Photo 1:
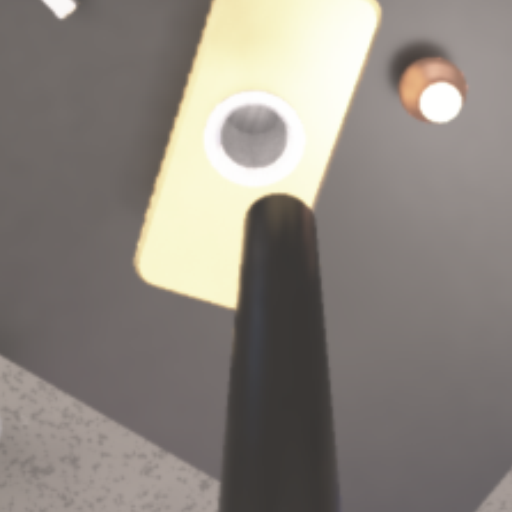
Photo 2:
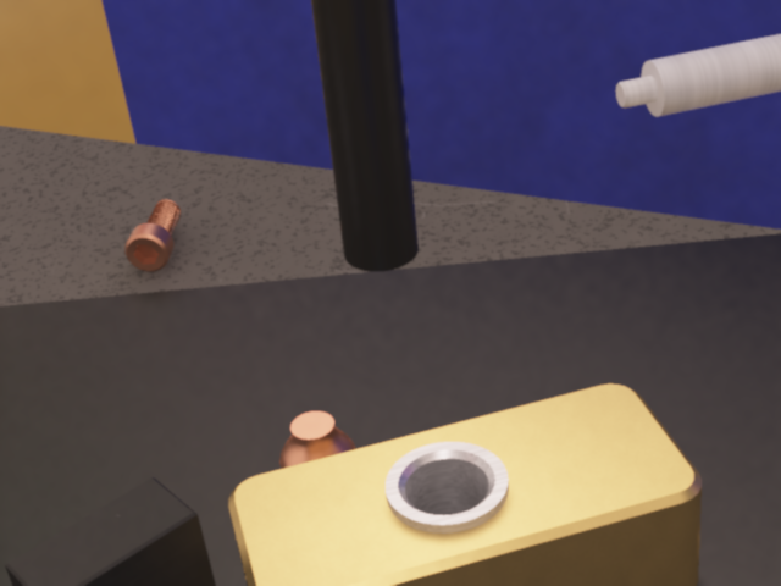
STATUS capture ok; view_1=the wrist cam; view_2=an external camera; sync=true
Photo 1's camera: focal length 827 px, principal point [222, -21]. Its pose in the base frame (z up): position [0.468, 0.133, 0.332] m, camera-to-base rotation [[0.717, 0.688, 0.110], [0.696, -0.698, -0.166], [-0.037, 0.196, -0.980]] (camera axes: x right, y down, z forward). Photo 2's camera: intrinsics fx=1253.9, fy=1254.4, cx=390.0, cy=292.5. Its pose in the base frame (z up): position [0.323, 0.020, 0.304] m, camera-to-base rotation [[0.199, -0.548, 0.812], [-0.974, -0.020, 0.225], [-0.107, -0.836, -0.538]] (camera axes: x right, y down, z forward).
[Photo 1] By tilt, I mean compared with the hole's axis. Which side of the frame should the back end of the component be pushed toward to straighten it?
Right

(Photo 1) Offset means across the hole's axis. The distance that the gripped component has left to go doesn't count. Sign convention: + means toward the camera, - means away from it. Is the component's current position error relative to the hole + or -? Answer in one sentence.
The error is +.
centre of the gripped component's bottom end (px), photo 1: [279, 226]
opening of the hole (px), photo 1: [254, 139]
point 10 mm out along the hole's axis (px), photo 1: [254, 153]
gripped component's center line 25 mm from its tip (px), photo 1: [279, 296]
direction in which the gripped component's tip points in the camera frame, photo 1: [0.07, -0.20, 0.98]
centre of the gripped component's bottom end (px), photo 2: [381, 251]
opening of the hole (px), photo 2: [446, 481]
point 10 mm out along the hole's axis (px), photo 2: [442, 447]
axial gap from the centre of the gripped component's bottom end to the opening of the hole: 6.07 cm
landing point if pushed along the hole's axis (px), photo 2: [411, 481]
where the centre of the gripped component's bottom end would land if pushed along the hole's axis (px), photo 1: [272, 118]

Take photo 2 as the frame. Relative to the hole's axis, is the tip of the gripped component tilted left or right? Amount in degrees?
1.0° left
